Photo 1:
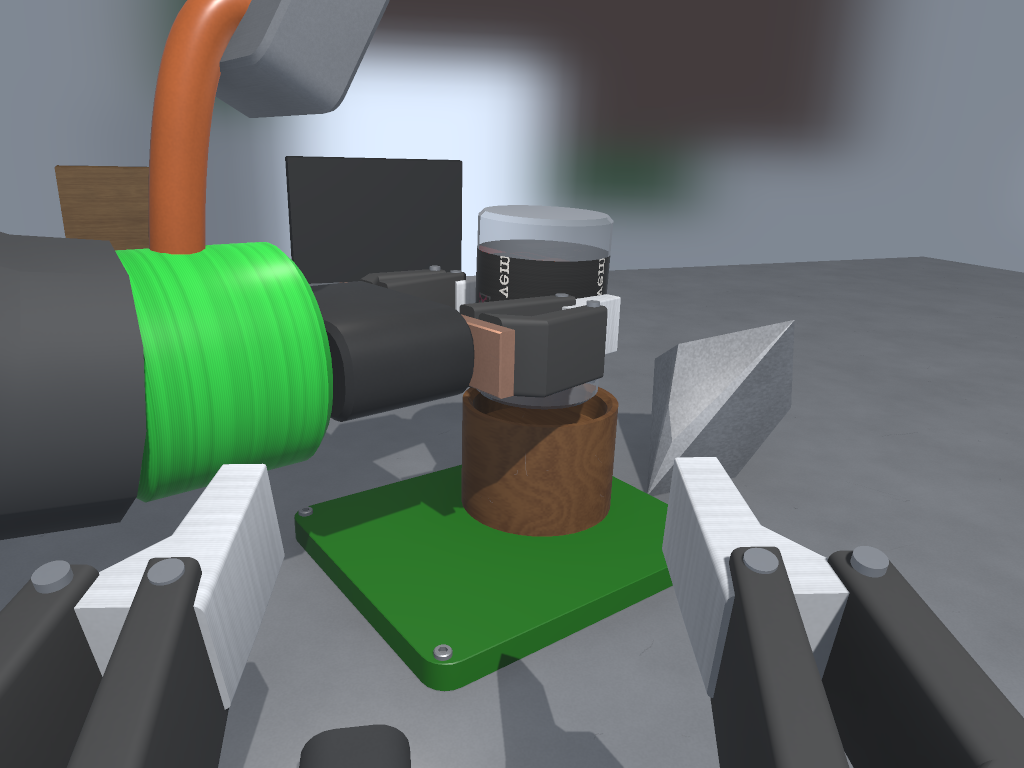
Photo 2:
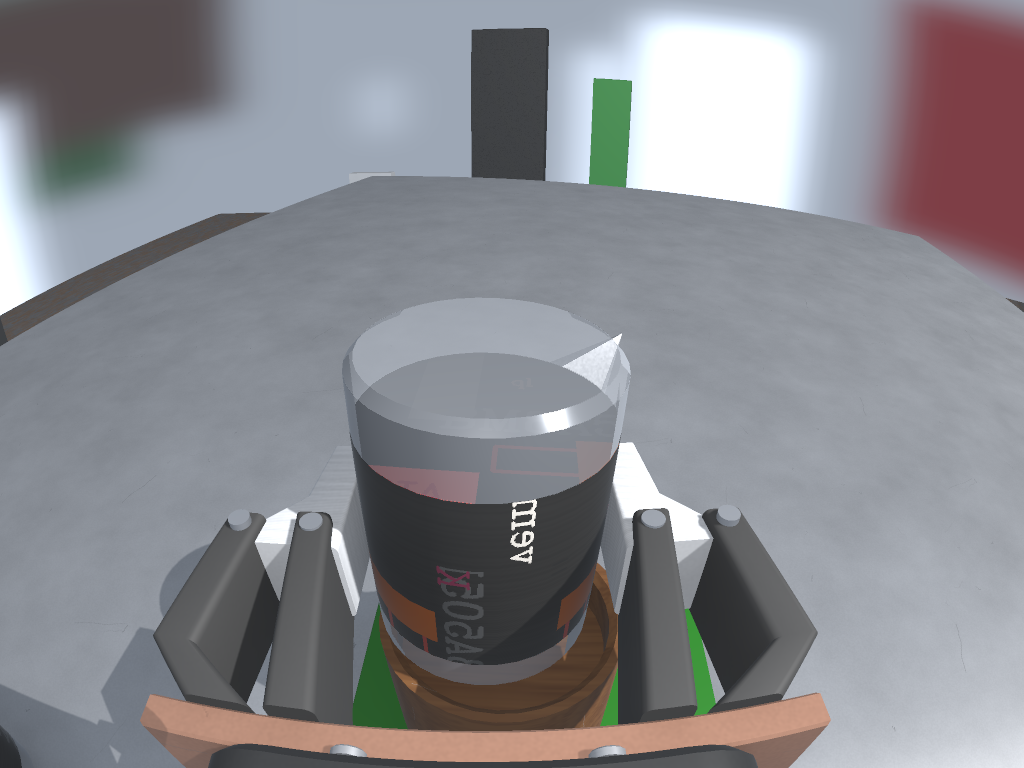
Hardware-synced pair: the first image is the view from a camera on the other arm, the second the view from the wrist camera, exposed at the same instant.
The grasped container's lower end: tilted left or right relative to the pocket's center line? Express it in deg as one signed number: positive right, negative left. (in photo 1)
-1
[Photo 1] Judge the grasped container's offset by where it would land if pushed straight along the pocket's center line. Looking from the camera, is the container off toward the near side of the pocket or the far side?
Far side
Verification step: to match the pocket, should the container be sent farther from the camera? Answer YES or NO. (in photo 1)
NO
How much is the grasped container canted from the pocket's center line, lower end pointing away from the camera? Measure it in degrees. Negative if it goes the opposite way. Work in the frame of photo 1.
+1
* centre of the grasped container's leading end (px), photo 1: (534, 388)
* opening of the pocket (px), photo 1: (540, 398)
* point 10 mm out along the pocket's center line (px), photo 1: (541, 375)
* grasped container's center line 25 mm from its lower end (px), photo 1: (538, 330)
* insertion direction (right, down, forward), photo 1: [-0.03, 0.95, 0.31]
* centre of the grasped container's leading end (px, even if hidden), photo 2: (483, 602)
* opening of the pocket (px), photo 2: (502, 613)
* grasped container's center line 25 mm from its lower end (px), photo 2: (484, 534)
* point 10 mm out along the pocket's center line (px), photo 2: (502, 589)
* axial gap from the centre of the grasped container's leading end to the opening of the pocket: 3.0 mm
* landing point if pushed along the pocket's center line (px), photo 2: (483, 609)
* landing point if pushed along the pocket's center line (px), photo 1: (534, 395)
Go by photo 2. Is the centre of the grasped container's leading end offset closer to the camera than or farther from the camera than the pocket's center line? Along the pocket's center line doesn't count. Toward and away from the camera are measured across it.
farther
